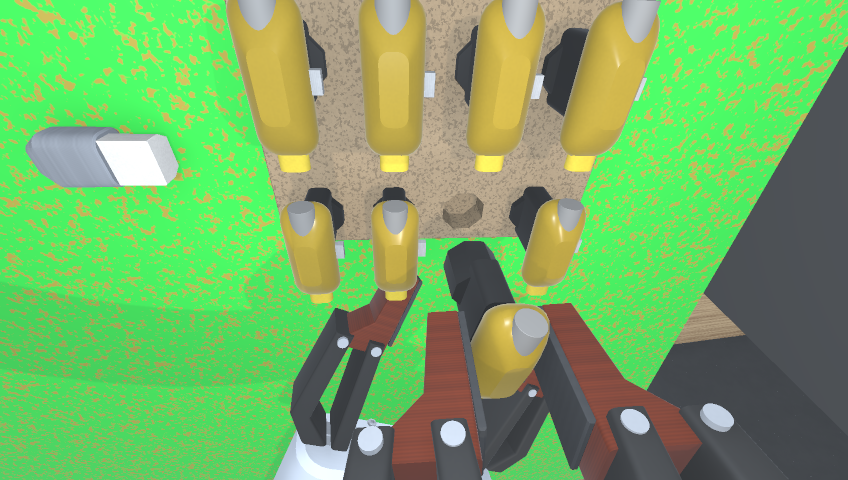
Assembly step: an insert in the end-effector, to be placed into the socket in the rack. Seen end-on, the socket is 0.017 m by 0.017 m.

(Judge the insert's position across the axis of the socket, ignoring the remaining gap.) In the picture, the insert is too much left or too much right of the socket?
Too much left
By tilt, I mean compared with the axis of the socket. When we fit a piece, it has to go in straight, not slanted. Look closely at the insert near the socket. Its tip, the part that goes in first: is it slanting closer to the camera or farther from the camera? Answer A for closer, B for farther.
A
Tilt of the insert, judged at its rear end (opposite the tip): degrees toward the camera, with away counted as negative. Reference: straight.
-7°
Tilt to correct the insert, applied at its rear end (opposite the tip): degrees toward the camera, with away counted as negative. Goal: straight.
7°
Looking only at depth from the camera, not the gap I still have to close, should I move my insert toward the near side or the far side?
Toward the far side.
